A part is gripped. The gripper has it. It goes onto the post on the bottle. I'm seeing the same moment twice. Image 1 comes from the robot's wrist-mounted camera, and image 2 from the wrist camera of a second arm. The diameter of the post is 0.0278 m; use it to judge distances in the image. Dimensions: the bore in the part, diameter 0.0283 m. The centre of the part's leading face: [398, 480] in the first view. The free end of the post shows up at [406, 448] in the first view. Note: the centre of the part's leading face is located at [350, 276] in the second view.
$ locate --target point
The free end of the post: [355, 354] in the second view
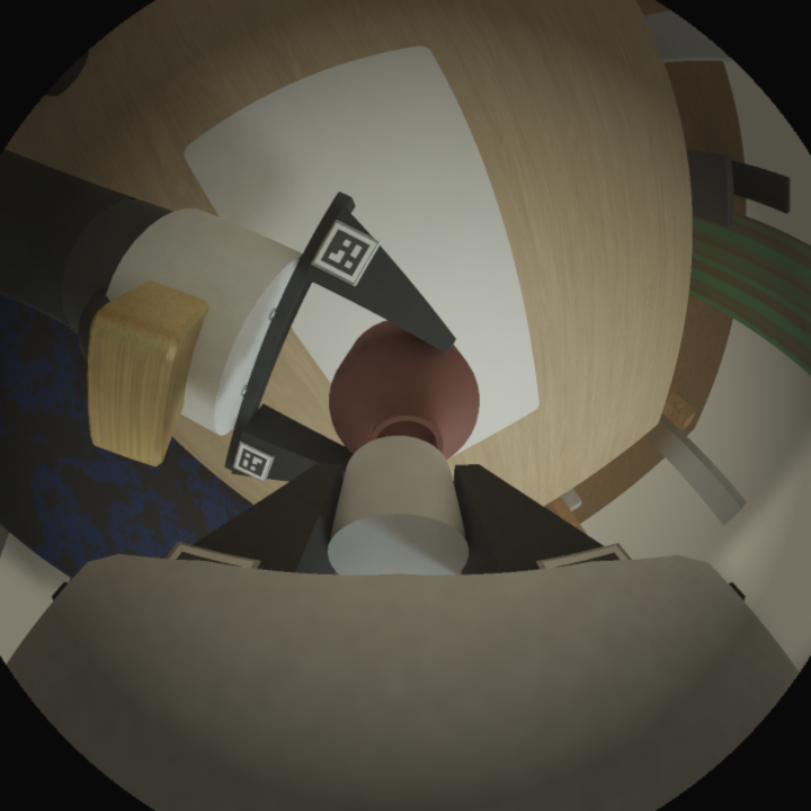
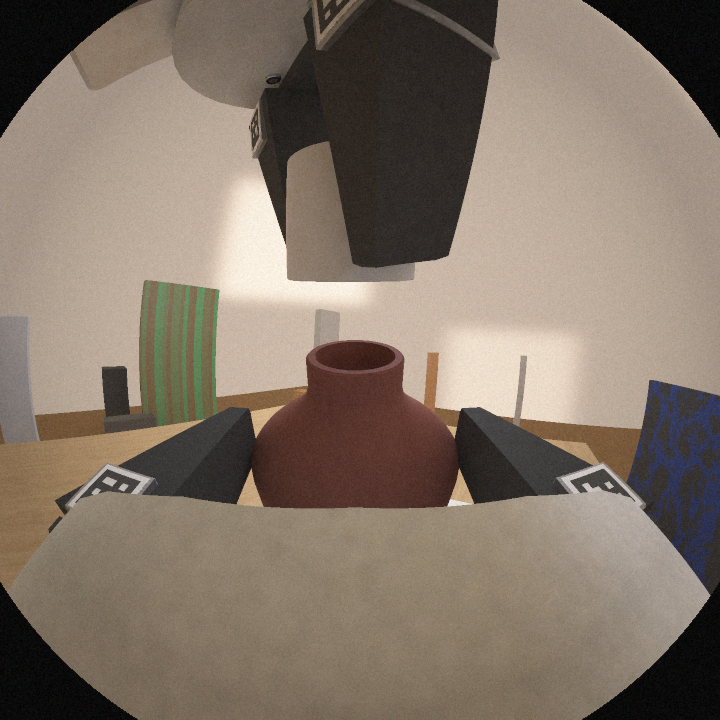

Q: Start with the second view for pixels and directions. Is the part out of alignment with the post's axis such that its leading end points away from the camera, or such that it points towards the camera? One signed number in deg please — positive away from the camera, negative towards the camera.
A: 0
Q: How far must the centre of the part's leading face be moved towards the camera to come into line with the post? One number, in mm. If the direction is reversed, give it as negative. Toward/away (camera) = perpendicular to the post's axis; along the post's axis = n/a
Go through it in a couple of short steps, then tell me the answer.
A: The second view: leading end at [350, 276], post at [355, 354]
The first view: leading end at [398, 480], post at [406, 448]
Let g be the gap along the axis, d the offset away from the second view's camera, and s the offset to the right in the second view
s ≈ -1.2 mm
In the second view it looks 19.0 mm out along the axis: 0.94 g + 0.35 d = 19.0
In the first view it looks -2.6 mm across the axis (right is positive): 0.85 d - 0.53 s = -2.6
Solving: g = 21.6 mm, d = -3.8 mm
Answer: -3.8
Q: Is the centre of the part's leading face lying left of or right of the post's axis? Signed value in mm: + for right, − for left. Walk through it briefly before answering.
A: Leading end at [350, 276], post at [355, 354]
Gap along the axis ≈ 21.7 mm
Pushed straight on, it lands at [350, 359]
Its miss has a component of 4.3 px left
Scale that way ≈ 3.64 px/mm
Offset = 4.3 / 3.64 = 1.2 mm
Answer: -1.2
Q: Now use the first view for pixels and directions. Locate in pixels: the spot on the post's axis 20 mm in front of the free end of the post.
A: [407, 484]
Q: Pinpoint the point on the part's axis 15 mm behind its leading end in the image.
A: [398, 517]
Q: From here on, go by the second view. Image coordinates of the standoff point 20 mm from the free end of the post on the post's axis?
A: [355, 282]
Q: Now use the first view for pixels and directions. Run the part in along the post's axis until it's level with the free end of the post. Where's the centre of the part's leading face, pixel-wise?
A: [398, 441]
